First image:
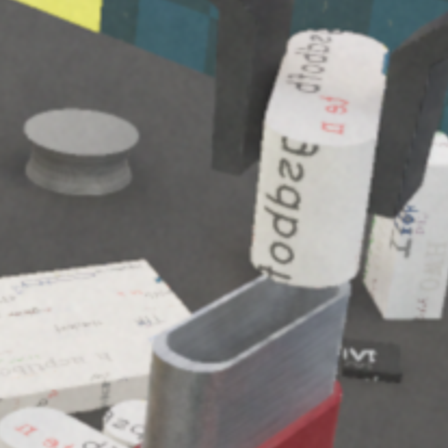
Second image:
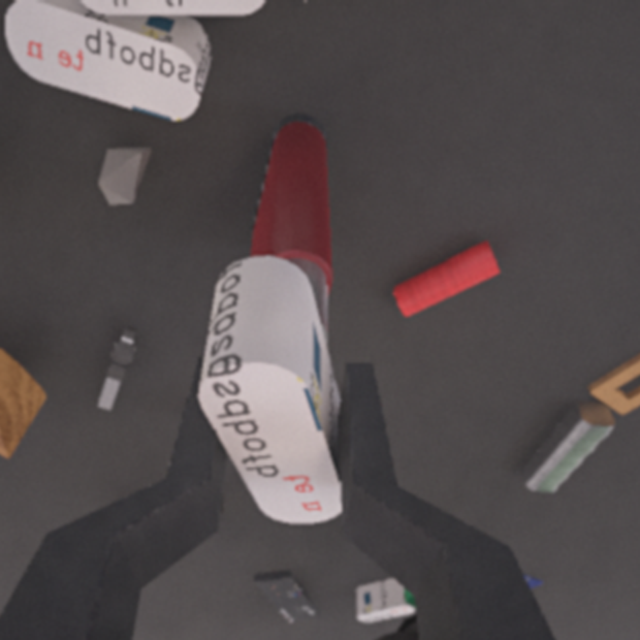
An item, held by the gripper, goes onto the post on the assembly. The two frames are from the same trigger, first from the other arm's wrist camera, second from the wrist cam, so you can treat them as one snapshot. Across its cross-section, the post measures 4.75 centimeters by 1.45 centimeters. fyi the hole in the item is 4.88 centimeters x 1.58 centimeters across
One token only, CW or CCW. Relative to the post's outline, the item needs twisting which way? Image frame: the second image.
CW
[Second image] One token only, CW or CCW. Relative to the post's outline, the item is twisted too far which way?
CCW
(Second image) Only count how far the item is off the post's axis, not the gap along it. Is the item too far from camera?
No
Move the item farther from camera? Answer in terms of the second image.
Yes
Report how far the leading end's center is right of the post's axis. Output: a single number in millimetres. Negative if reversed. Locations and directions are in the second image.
1.4
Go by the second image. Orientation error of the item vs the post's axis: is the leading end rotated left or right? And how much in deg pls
right, 1 degree
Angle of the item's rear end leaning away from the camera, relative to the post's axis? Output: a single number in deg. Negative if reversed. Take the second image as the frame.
2
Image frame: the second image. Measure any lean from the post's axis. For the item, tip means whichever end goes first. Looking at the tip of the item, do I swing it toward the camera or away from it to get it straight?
Away
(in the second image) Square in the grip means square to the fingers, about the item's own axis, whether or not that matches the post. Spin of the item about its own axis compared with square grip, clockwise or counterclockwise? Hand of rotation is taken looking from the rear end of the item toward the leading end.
counterclockwise
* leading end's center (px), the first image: (314, 216)
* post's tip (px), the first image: (256, 313)
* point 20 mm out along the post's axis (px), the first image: (270, 209)
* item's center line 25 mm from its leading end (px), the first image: (329, 90)
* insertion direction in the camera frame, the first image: [-0.13, 0.90, 0.42]
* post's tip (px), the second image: (279, 388)
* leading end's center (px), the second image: (286, 358)
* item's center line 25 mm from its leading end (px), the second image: (281, 453)
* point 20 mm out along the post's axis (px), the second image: (276, 449)
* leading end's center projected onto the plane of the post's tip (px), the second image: (287, 325)
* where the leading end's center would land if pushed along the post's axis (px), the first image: (306, 270)
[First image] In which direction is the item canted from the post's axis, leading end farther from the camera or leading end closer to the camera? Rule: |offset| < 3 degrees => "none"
none
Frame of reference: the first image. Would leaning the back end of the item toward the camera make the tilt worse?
Yes
